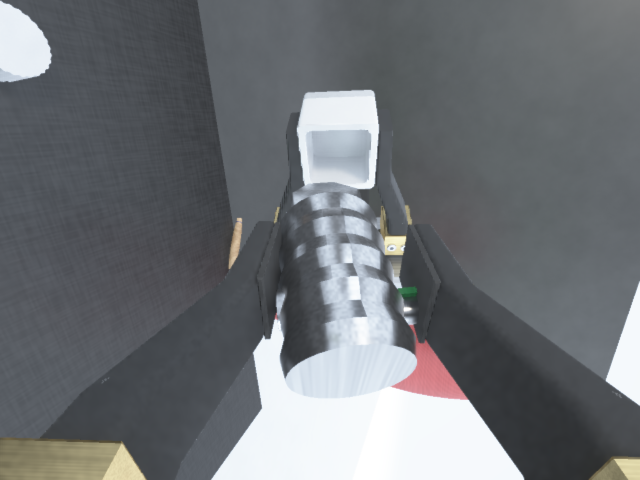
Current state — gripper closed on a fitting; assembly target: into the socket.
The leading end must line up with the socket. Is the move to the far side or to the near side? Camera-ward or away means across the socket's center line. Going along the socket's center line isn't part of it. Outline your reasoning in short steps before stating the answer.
Leading end at (321, 193), socket at (338, 159)
Gap along the axis ≈ 21.6 mm
Pushed straight in, it lands at (324, 161)
Its miss has a component of 2.8 px to the far side
Scale that way ≈ 2.01 px/mm
Offset = 2.8 / 2.01 = 1.4 mm
So: Near side
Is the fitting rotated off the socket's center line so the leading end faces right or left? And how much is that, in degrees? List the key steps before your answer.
Leading end at (321, 193)
50 mm back along its center line: (339, 306)
If it were straight, that would be at (310, 308)
The difference has a component of 29.1 px right
At about 3.6 px/mm, that's 29.1 / 3.6 = 8.1 mm
Its rear end leans asin(8.1 / 50) = 9° that way, so its leading end points left
So: 9 degrees left
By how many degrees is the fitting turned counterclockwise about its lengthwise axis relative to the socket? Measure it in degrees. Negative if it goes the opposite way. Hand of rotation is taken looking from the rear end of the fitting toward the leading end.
-4
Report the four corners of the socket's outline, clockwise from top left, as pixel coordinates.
(304, 131), (371, 129), (367, 184), (310, 184)
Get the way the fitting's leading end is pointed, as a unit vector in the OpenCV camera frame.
[-0.11, -0.74, 0.67]
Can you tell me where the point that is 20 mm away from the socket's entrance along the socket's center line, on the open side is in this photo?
(337, 189)
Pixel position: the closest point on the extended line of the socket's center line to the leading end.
(336, 191)
